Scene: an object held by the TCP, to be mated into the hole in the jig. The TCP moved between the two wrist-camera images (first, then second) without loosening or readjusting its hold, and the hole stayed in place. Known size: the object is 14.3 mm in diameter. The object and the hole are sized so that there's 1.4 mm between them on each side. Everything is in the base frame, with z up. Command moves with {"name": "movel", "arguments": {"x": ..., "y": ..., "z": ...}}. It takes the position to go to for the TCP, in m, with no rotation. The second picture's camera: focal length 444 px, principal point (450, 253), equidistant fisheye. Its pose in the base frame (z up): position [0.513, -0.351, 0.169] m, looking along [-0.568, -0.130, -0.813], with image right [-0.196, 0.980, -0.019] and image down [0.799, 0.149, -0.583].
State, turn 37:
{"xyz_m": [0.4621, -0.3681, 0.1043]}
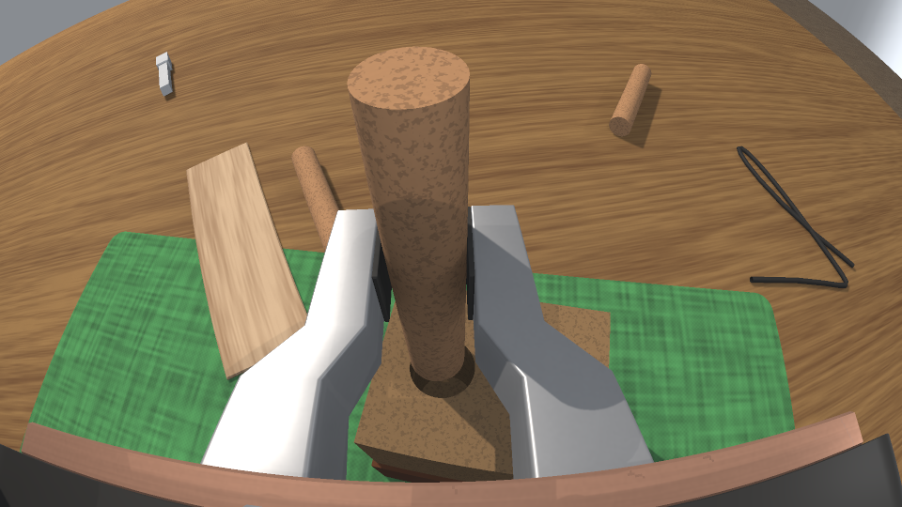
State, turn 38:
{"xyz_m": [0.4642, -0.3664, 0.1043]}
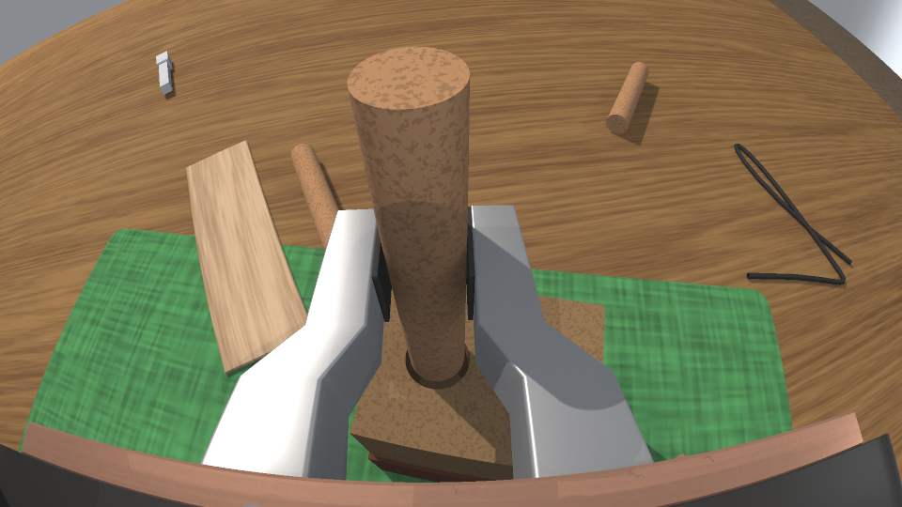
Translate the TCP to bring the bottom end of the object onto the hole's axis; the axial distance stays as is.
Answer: {"name": "movel", "arguments": {"x": 0.4649, "y": -0.3662, "z": 0.1043}}
